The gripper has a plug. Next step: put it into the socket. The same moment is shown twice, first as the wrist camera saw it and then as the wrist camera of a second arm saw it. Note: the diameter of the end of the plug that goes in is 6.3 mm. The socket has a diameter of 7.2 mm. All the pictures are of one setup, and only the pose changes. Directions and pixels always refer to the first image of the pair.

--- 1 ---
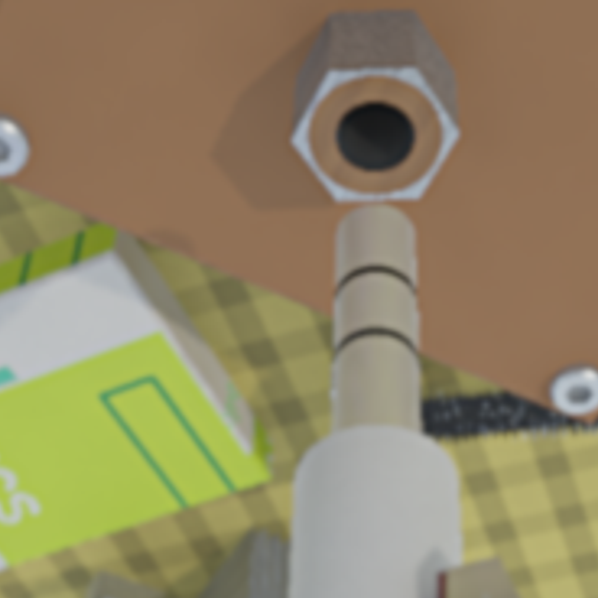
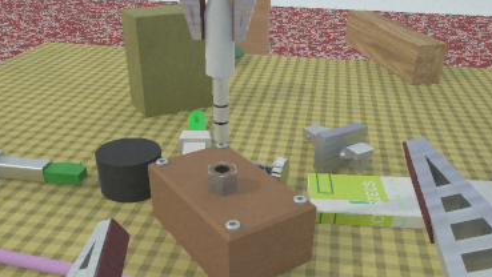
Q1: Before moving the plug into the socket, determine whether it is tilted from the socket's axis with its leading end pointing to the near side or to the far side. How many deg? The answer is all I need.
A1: 0 degrees

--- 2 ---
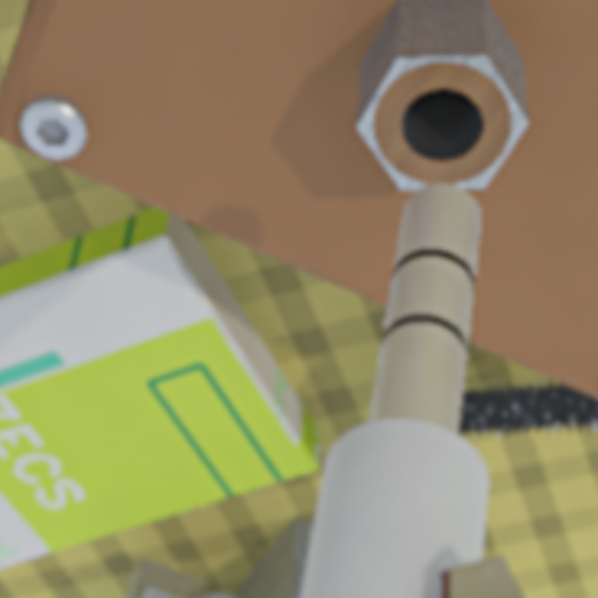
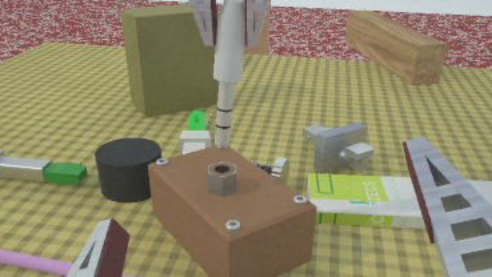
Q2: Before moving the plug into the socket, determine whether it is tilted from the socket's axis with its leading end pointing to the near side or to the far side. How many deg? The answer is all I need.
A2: 2 degrees to the near side

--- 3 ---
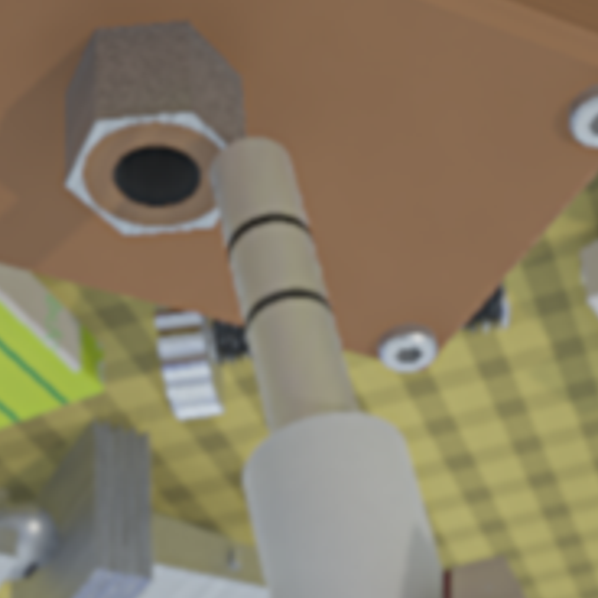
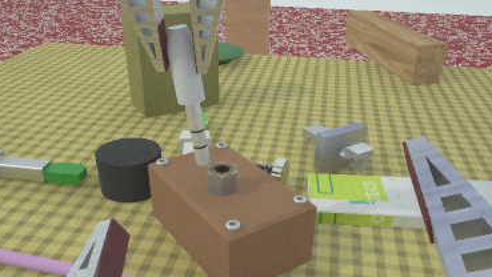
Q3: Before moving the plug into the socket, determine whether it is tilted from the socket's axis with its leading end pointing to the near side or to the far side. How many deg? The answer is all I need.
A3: 4 degrees to the far side

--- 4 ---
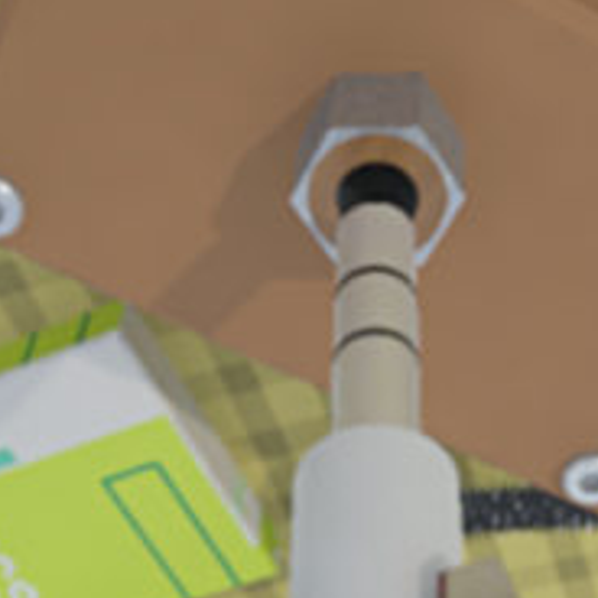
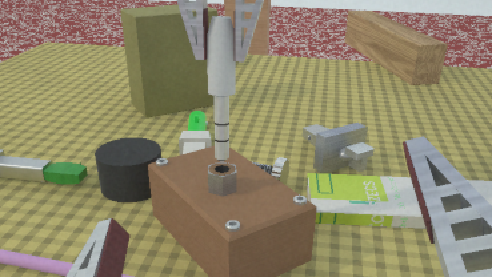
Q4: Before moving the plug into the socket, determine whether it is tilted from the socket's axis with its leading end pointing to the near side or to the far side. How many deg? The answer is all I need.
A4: 5 degrees to the near side

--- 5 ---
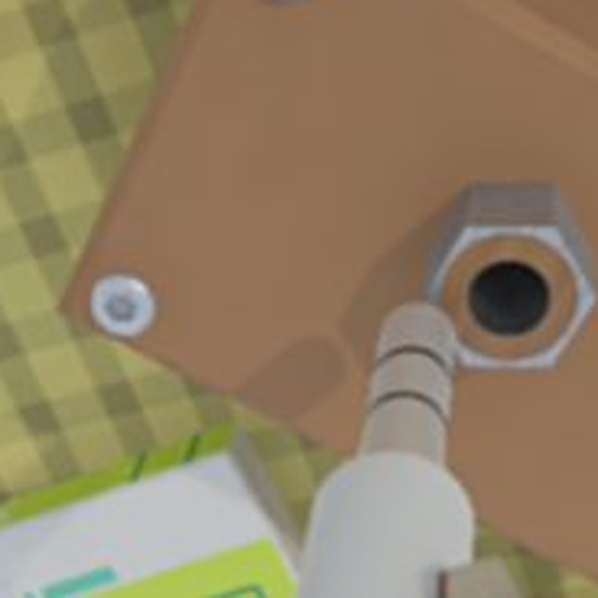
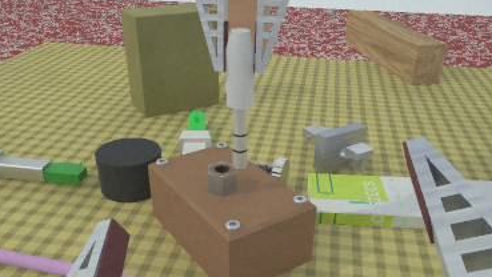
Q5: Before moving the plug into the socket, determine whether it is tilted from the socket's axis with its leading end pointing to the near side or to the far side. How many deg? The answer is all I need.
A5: 0 degrees
